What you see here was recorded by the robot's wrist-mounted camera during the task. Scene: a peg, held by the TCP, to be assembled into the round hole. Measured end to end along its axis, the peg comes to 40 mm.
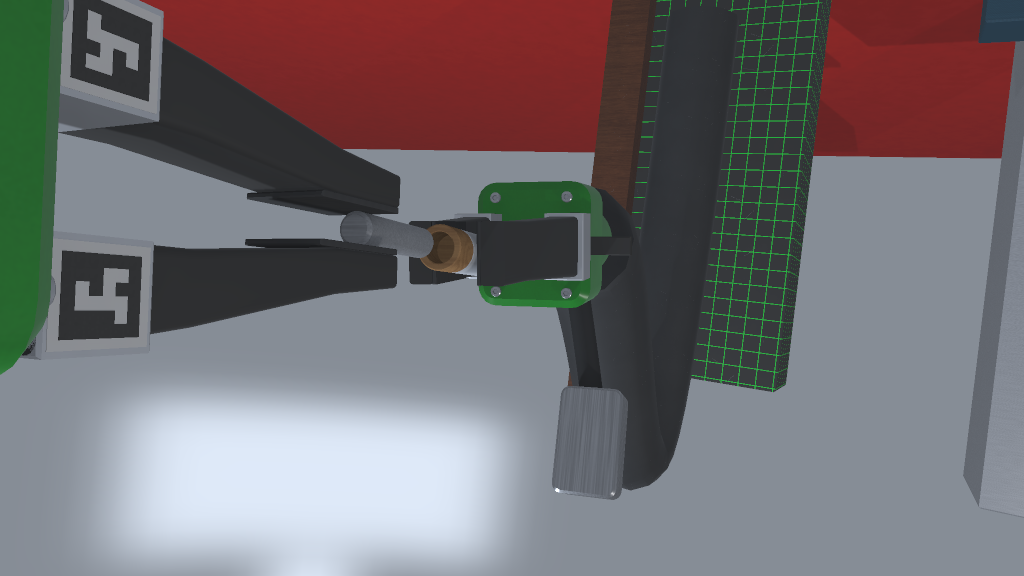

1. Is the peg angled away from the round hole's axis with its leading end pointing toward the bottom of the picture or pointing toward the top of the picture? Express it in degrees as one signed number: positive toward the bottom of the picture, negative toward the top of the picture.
0
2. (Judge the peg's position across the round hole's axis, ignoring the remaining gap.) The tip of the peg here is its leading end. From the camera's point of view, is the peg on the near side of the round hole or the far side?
The far side.
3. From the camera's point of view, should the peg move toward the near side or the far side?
Toward the near side.
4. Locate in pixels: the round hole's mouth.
(438, 247)
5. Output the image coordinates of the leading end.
(420, 243)
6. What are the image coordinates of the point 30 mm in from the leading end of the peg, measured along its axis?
(372, 232)
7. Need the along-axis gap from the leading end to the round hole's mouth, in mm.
10.3 mm
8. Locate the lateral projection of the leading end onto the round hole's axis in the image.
(425, 244)
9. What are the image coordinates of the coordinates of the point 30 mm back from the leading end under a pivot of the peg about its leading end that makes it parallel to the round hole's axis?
(372, 232)
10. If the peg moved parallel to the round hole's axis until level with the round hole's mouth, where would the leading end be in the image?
(434, 246)
